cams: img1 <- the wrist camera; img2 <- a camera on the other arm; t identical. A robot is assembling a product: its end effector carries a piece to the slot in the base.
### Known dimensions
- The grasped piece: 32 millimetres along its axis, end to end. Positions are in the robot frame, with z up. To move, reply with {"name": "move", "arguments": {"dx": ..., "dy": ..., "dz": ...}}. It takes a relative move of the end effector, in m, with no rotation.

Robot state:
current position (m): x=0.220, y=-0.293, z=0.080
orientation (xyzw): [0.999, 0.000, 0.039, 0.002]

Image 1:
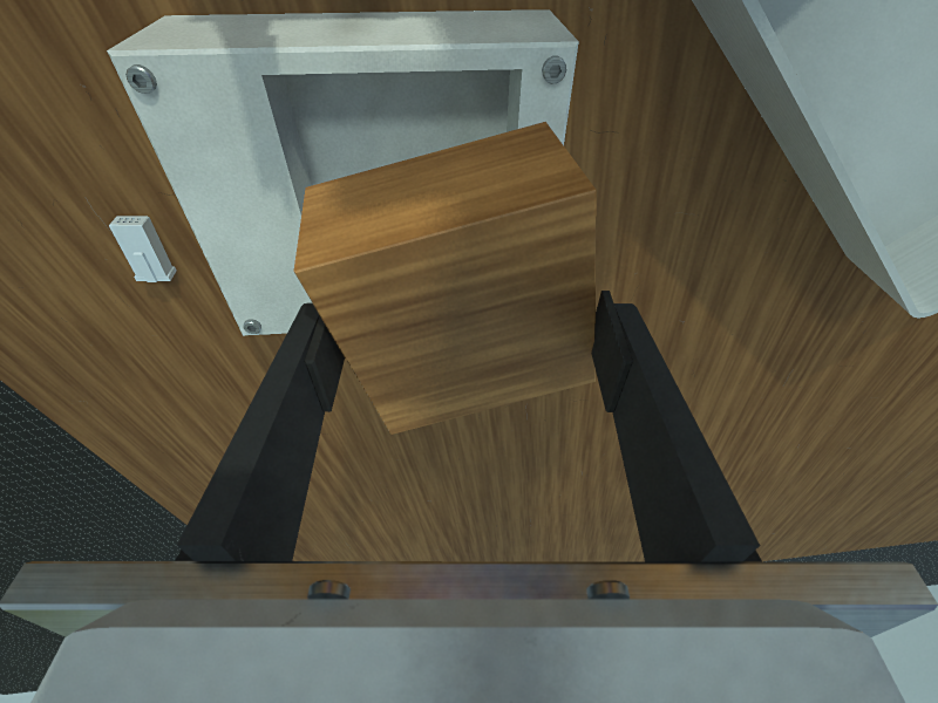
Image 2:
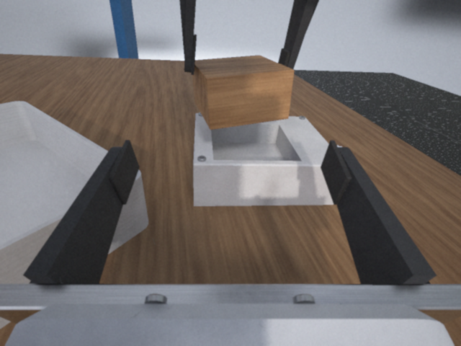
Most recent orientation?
[0.999, 0.000, 0.039, 0.002]
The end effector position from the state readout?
x=0.220, y=-0.293, z=0.080
